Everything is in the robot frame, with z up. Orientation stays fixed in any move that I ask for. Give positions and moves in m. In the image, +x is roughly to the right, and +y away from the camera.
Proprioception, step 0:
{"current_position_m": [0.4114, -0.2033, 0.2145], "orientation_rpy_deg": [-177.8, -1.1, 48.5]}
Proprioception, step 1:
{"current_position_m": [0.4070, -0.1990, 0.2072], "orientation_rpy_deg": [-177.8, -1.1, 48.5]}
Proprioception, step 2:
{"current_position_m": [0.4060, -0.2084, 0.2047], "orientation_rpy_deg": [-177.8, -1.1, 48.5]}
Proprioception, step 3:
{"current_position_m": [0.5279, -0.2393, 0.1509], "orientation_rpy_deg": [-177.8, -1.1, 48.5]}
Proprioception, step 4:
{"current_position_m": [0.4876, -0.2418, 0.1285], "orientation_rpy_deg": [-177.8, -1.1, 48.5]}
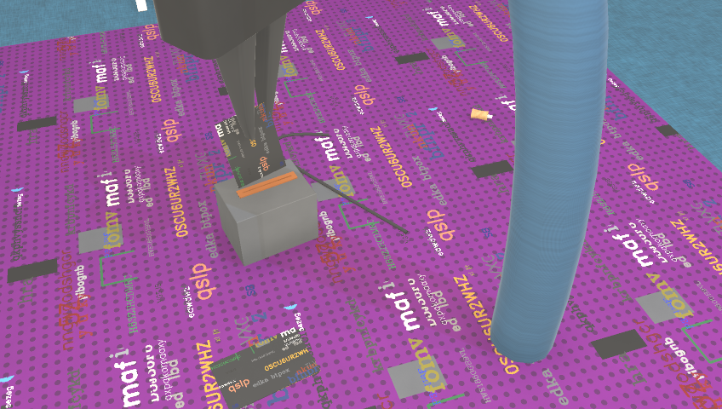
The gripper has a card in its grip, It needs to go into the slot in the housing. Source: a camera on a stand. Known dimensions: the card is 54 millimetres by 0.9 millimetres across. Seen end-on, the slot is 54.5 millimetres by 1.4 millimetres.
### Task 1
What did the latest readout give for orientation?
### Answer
[-177.8, -1.1, 48.5]
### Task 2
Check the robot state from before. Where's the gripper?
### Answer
[0.4876, -0.2418, 0.1285]
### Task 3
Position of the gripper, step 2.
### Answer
[0.4060, -0.2084, 0.2047]
